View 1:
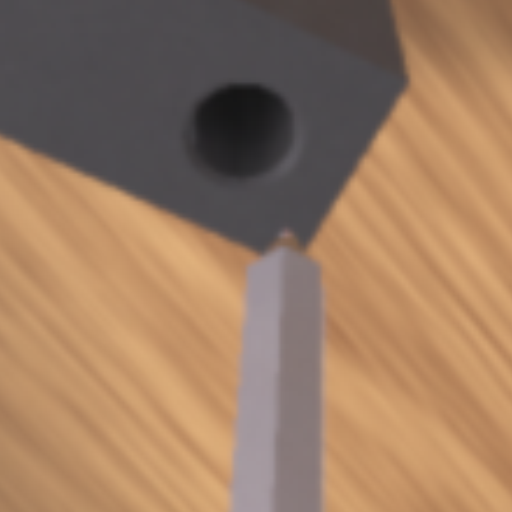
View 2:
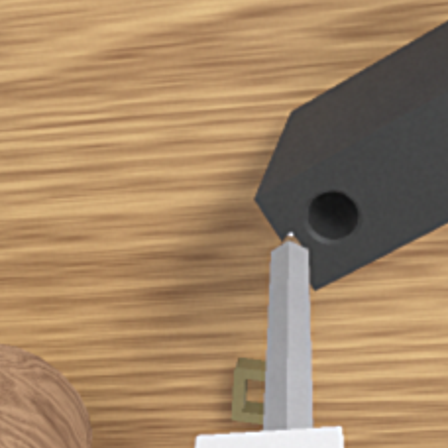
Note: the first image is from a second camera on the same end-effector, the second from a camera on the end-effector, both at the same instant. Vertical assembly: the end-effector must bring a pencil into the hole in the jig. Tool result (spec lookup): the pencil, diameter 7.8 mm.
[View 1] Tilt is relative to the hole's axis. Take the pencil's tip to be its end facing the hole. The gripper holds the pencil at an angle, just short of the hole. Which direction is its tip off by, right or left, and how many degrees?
Right, 4 degrees
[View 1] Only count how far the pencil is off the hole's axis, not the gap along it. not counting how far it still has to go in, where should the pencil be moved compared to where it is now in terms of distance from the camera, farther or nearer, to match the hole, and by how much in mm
nearer, 6.6 mm
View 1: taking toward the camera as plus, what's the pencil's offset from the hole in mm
-6.6 mm
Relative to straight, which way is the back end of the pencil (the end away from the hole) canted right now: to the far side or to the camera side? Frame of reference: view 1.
Camera side
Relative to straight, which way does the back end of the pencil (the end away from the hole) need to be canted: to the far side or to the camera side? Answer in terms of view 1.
Far side
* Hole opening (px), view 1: (243, 134)
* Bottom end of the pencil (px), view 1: (287, 234)
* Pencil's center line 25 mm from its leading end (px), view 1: (283, 344)
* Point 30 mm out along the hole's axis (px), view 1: (258, 285)
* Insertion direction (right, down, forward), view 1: [-0.07, -0.55, 0.83]
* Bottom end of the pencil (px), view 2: (290, 235)
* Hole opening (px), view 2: (332, 217)
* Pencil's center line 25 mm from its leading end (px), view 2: (289, 290)
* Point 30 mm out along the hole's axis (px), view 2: (315, 281)
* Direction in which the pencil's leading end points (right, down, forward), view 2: [0.00, -0.47, 0.88]
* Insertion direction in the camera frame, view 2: [0.13, -0.47, 0.87]
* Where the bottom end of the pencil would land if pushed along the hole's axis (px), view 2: (296, 216)
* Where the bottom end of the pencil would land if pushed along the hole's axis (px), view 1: (281, 190)
